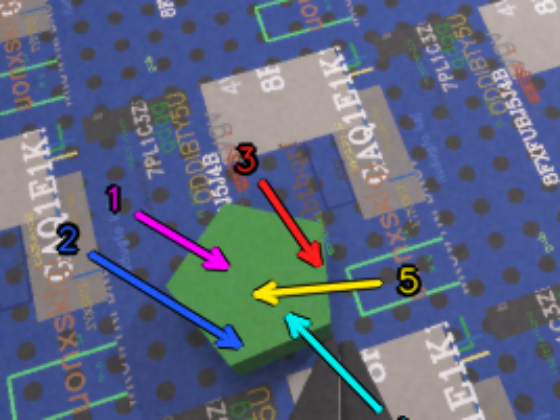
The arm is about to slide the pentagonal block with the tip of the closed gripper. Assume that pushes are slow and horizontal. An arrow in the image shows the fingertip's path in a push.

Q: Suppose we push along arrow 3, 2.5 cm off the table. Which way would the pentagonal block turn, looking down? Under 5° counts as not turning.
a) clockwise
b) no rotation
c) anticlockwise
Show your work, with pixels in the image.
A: The push goes from [262, 183] to [317, 263].
In the image, it goes mostly down.
The center of mass is at [258, 286]. Projected to the push's height, it's at [256, 280].
The push's line passes right of the center of mass.
Pushing down, right of the center of mass, turns it clockwise.
Answer: a
